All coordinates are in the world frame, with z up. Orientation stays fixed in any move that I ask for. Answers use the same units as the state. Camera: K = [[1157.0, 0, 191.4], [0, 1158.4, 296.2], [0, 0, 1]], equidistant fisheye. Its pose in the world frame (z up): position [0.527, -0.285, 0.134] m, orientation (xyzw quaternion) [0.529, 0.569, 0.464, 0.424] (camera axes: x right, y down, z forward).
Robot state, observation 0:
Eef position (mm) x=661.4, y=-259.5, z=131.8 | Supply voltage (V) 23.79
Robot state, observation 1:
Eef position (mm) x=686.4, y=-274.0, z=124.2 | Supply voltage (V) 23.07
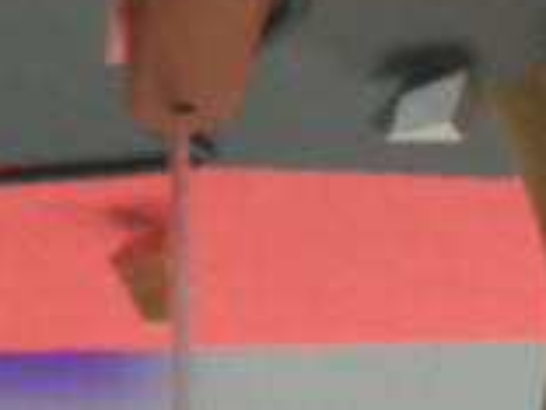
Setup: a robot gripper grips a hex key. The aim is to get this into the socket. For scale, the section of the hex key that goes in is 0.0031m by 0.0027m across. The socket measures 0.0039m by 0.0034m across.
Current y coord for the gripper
-274.0 mm
